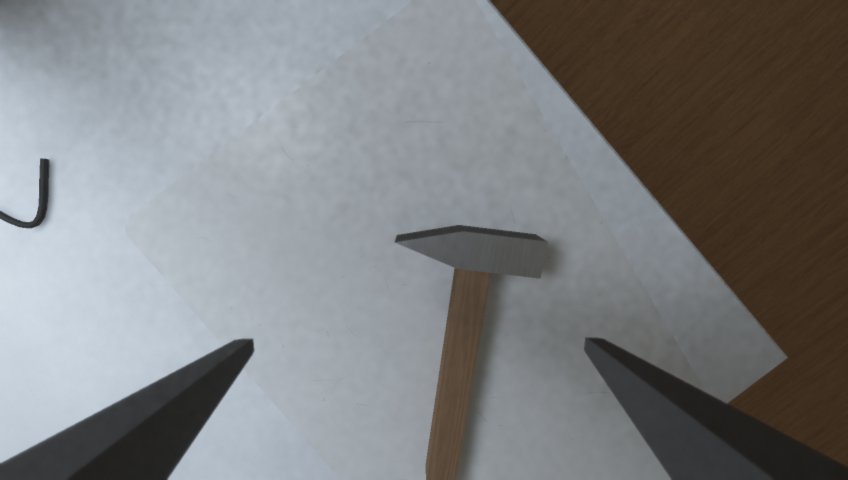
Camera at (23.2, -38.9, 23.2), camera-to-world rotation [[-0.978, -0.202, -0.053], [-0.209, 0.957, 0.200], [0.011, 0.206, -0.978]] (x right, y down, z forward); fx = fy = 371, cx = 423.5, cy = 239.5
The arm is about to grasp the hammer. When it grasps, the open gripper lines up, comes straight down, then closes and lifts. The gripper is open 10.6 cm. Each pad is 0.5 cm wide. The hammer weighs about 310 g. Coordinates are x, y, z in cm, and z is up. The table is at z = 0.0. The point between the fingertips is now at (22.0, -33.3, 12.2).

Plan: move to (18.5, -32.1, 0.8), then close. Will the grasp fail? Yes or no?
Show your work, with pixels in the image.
Open fingertips: (386, 284) and (552, 283)
Their height above the table: 0.8 cm
Way in: clear.
The fingers overlap it by 0.9 cm from their tips.
Width at the pads: 2.1 cm
Once gripped, the pads press on it about 5° from head-on.
Weight: about 310 g
Center of mass: (478, 263), 1.5 cm horizontally from the middle of where it's gripped
The pads can hold that.
Answer: No

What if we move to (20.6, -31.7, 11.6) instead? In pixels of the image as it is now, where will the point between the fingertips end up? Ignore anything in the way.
(449, 385)

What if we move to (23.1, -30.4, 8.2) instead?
(381, 353)

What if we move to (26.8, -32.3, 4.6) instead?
(326, 273)

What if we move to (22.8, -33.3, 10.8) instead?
(397, 321)
